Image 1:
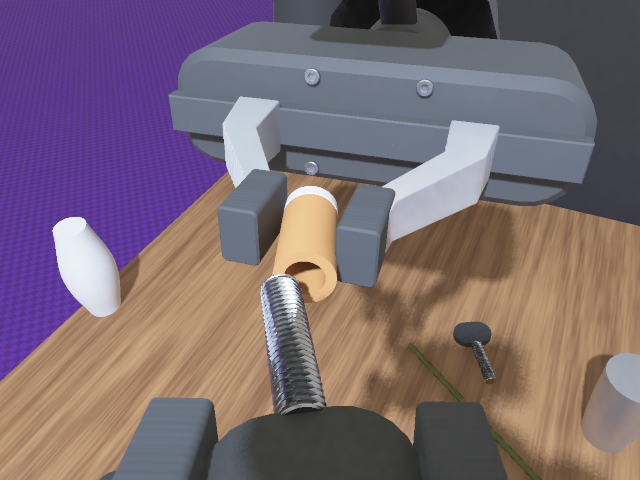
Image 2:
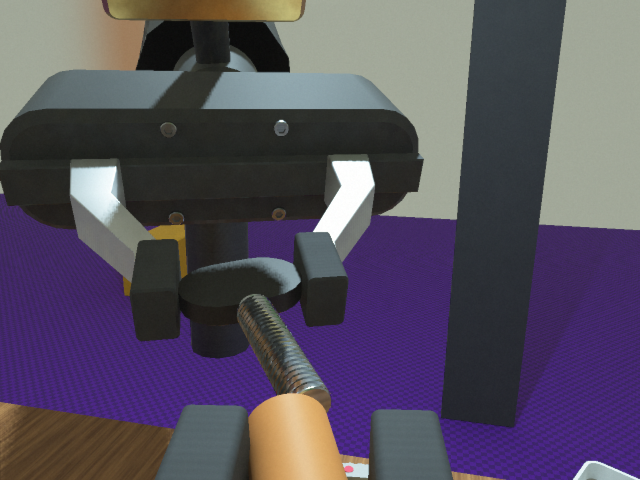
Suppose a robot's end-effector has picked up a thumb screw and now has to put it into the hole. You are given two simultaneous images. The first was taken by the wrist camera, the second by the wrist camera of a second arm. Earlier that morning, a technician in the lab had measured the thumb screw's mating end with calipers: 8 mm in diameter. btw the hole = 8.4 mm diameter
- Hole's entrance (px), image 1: (304, 278)
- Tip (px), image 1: (280, 289)
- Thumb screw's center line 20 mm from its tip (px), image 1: (292, 363)
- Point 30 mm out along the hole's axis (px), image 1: (292, 399)
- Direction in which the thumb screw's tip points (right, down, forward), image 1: [-0.16, -0.53, 0.84]
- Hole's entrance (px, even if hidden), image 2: (286, 427)
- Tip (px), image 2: (310, 407)
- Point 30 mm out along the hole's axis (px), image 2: (264, 324)
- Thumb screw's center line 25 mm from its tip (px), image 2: (263, 326)
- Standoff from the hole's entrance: 3.6 mm
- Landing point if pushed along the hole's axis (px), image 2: (315, 423)
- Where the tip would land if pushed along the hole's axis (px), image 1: (282, 277)
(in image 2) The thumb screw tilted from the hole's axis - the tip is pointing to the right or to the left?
Right
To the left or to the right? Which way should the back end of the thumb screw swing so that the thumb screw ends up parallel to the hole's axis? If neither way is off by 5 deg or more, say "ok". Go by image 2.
Right
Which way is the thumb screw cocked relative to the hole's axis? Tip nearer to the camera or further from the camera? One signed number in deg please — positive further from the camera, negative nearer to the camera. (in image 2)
3
